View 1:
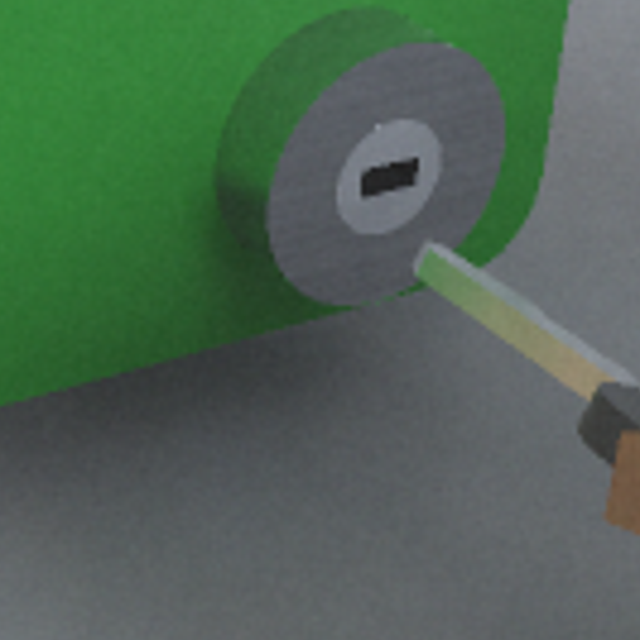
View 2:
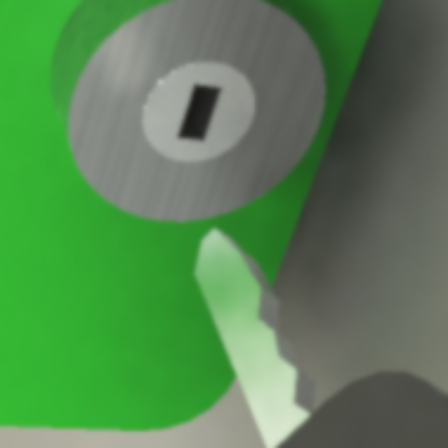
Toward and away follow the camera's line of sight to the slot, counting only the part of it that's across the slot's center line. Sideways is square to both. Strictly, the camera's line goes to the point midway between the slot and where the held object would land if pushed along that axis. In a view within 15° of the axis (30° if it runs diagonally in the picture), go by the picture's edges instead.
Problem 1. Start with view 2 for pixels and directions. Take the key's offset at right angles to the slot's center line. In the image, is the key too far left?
Yes

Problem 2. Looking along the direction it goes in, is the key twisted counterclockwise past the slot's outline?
No.

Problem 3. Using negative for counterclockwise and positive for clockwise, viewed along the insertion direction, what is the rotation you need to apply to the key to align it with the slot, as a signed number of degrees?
-28°

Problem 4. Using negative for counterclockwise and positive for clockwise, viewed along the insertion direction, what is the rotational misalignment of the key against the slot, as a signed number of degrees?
+28°

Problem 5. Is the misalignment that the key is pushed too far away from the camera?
Yes

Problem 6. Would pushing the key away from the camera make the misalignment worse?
Yes
